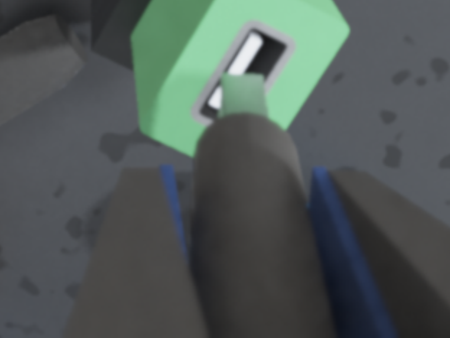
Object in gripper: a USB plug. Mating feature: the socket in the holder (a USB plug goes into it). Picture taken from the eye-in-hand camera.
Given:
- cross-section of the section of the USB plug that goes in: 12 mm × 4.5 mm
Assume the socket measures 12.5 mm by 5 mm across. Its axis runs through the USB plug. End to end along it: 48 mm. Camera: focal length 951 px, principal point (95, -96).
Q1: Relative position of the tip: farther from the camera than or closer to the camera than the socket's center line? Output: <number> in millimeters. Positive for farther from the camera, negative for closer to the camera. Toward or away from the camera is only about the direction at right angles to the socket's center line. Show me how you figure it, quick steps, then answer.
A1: Tip at (239, 125), socket at (242, 79)
Gap along the axis ≈ 7.7 mm
Pushed straight in, it lands at (229, 91)
Its miss has a component of 7.7 px farther from the camera
Scale that way ≈ 7.77 px/mm
Offset = 7.7 / 7.77 = 1.0 mm
Answer: 1.0
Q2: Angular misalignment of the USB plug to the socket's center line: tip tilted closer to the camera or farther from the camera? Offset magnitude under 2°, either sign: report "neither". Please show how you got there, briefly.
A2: If it were straight, the USB plug would be seen about 31° from end-on
It's seen about 24° from end-on
Its back end leans 31 - 24 = 7° closer to the camera, so its tip points farther from the camera
Answer: Farther
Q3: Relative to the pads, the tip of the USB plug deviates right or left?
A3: Right
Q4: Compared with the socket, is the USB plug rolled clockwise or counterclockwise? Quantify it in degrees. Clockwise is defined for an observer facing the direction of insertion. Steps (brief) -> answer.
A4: Across its tip, its midline runs from (218, 123) to (260, 126)
Matched to the socket, that would run from (220, 115) to (257, 135)
So it's rolled about 27° counterclockwise
Answer: Counterclockwise, 27°
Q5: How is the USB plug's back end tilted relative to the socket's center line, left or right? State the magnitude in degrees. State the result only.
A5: Left, 5°
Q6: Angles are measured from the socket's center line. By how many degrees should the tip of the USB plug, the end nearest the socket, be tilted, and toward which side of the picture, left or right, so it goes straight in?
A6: 5° to the left
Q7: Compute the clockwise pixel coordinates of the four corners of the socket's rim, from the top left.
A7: (251, 25), (289, 44), (234, 131), (197, 113)
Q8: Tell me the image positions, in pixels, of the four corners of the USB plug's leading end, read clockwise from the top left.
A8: (220, 71), (263, 74), (256, 178), (215, 174)
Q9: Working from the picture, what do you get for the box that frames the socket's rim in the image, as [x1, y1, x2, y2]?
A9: [197, 25, 289, 131]
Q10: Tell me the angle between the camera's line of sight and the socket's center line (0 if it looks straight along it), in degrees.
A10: 28°
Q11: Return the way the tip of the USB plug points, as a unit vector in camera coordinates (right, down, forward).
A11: [0.11, -0.20, 0.97]
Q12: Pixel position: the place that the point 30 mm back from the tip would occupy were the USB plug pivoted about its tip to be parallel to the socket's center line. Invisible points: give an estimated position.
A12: (296, 321)
